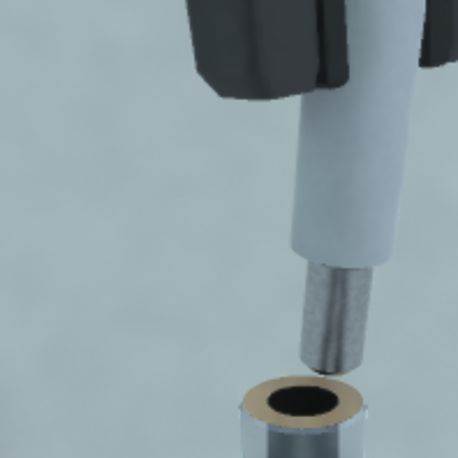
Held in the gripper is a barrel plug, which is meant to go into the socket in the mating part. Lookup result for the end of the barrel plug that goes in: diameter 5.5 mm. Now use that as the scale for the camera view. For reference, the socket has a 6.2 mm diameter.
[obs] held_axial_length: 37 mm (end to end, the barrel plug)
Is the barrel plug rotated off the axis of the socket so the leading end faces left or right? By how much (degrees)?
Left, 5°

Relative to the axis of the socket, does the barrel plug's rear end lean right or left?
Right

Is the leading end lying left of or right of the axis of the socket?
Right

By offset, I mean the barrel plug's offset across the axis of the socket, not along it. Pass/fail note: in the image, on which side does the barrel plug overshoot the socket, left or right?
Right

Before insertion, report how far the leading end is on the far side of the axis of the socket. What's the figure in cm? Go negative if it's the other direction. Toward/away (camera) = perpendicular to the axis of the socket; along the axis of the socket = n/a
+0.20

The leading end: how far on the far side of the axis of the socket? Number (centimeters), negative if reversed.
+0.20

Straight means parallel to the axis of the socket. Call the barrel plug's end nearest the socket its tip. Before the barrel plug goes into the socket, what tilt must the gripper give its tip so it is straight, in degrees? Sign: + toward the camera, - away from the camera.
+4°

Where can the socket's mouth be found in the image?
[303, 401]

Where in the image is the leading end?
[329, 365]

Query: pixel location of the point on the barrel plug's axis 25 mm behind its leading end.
[359, 73]

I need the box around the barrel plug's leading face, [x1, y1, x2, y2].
[308, 355, 351, 376]

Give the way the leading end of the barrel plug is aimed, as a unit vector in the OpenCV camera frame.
[-0.08, 0.84, 0.54]

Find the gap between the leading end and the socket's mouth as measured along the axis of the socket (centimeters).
0.24 cm

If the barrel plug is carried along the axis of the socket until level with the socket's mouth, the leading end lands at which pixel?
[329, 391]

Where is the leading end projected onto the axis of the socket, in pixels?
[303, 375]

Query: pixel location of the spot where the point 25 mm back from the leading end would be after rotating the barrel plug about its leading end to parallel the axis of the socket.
[333, 66]
